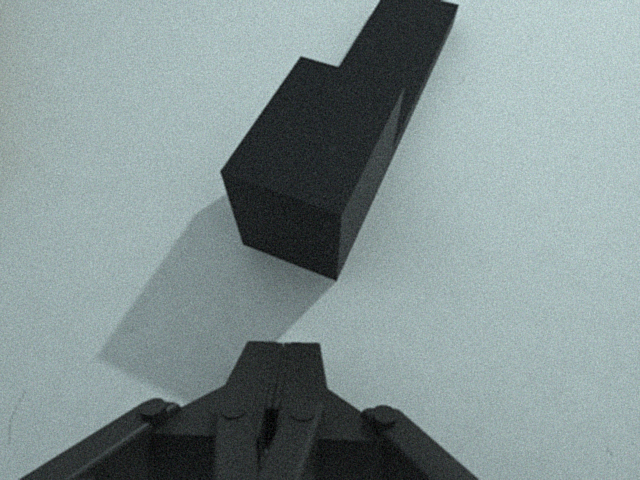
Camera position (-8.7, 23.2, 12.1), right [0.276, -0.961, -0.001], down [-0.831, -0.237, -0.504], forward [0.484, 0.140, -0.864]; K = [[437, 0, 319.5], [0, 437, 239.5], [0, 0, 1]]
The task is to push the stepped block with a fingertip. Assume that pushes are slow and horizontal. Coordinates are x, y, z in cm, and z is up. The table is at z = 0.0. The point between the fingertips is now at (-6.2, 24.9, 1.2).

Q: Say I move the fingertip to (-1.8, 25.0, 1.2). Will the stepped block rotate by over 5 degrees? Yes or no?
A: No

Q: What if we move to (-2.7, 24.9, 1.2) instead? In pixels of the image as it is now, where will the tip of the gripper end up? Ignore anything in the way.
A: (322, 246)

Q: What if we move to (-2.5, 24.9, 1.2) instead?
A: (324, 238)
